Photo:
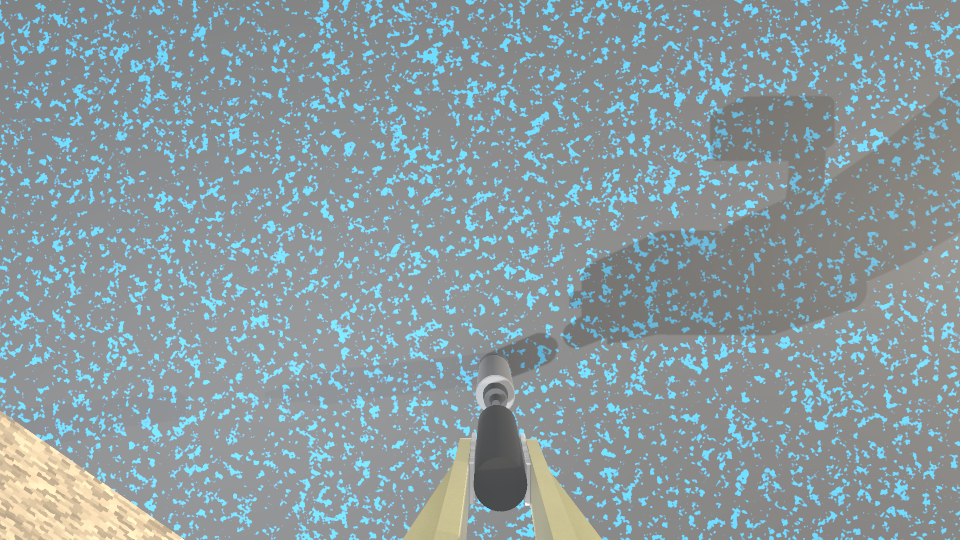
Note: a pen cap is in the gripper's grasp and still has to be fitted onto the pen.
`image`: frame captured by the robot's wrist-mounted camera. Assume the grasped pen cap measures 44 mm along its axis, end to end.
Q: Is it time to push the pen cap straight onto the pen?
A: Yes. It's lined up and straight, so push it straight on.

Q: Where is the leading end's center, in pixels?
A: [497, 423]

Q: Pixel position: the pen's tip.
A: [495, 403]

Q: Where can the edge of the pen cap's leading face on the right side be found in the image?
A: [516, 422]

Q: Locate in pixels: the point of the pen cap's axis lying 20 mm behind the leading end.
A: [498, 446]

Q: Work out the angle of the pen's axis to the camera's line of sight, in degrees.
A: 19°

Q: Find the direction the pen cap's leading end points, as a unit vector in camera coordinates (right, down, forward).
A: [0.02, 0.01, 1.00]

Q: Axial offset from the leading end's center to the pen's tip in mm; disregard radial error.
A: 23.5 mm

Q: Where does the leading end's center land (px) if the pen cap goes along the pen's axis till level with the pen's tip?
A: [495, 403]
